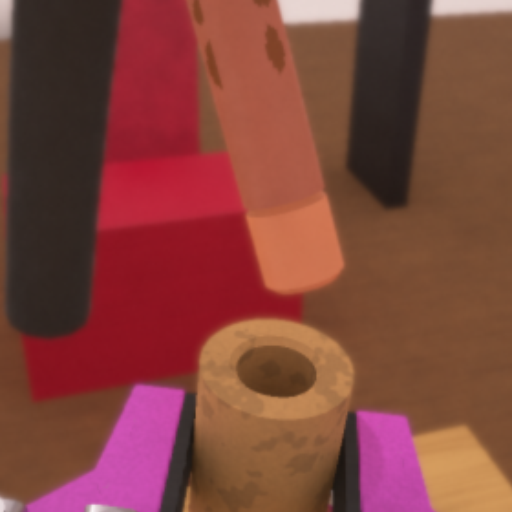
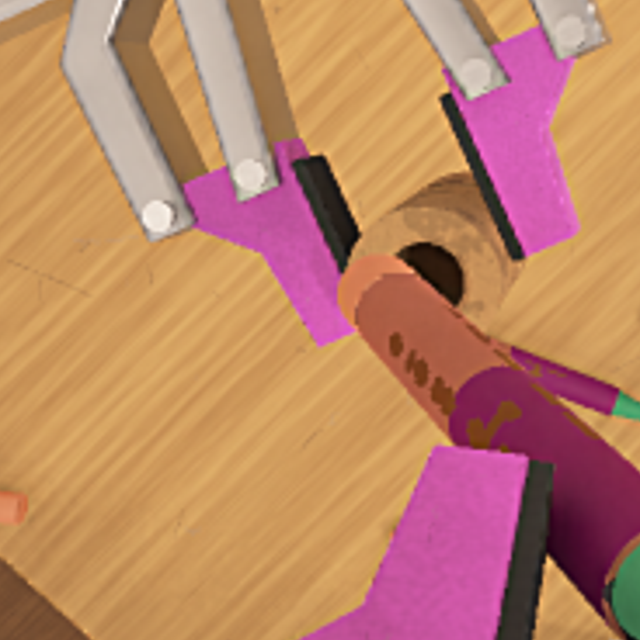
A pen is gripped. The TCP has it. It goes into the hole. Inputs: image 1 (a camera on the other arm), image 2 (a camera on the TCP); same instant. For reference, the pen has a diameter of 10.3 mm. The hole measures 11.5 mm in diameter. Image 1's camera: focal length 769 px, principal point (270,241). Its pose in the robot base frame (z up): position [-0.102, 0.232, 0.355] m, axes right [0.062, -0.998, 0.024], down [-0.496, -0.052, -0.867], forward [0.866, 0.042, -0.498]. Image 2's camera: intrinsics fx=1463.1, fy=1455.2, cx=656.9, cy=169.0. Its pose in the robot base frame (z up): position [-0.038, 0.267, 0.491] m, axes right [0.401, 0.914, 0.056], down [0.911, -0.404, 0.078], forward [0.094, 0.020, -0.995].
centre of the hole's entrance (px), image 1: (277,364)
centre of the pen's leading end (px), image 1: (306,281)
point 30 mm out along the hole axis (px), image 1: (304,171)
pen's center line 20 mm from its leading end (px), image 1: (265,127)
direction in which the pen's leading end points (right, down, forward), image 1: [0.25, 0.94, 0.23]
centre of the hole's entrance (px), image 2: (423,283)
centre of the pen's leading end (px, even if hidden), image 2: (374,290)
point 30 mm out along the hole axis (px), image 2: (379,331)
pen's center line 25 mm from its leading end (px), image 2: (429,345)
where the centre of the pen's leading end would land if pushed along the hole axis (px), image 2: (399,267)
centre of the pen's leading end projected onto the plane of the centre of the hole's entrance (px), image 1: (290,382)
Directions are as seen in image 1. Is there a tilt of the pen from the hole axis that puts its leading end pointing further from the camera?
no
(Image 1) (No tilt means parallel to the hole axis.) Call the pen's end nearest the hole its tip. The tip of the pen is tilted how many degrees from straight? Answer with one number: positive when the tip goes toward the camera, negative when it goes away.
+14.2°
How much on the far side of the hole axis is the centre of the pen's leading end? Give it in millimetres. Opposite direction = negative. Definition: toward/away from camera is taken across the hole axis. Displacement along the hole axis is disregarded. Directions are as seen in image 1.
-3.3
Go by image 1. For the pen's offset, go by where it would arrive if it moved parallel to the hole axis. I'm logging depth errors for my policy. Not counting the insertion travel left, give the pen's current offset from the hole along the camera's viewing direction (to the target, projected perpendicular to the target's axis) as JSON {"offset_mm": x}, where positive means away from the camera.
{"offset_mm": -3.3}
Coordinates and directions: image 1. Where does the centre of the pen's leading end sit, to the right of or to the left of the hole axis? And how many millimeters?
2.2 mm right
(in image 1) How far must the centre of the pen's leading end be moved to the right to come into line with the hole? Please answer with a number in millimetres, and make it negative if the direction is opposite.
-2.2
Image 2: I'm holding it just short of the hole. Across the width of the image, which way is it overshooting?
To the left.
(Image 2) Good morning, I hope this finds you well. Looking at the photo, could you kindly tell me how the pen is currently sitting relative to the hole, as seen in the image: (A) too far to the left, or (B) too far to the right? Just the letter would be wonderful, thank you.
A
